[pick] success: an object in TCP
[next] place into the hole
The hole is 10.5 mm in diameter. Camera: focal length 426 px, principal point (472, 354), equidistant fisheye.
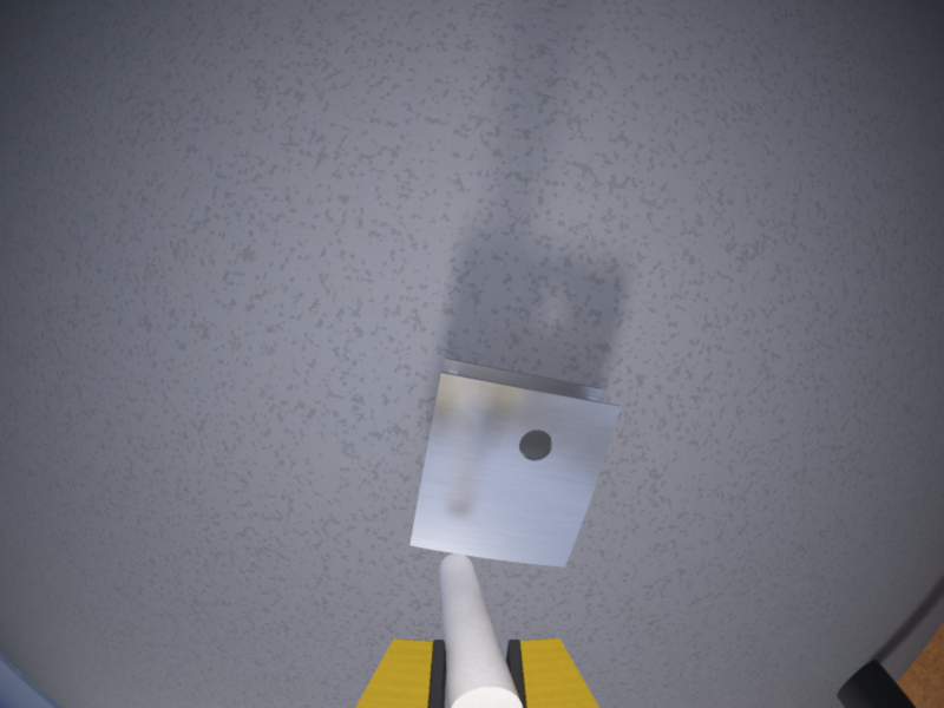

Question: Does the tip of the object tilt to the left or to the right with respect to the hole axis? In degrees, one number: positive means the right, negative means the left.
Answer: -7
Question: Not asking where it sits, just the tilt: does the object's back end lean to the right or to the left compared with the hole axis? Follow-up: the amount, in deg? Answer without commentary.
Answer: 7° right
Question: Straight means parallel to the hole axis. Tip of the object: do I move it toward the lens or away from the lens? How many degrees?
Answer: Toward the lens, 23°
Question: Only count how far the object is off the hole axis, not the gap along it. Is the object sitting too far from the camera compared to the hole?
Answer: Yes
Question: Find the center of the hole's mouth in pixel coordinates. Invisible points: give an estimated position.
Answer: (535, 445)
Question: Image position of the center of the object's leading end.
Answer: (456, 569)
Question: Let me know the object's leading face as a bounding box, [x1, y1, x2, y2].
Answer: [439, 553, 473, 584]
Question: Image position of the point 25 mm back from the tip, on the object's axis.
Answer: (461, 596)
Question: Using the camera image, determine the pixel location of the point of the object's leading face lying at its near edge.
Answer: (453, 553)
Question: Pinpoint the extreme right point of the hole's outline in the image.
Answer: (552, 443)
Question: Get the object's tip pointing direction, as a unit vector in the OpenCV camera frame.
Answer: [-0.09, 0.20, 0.97]
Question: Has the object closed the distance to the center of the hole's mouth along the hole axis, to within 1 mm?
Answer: no
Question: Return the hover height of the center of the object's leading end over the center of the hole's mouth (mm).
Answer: 17.3
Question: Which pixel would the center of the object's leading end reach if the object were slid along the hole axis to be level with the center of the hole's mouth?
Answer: (458, 536)
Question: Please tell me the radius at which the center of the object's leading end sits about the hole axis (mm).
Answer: 42.4
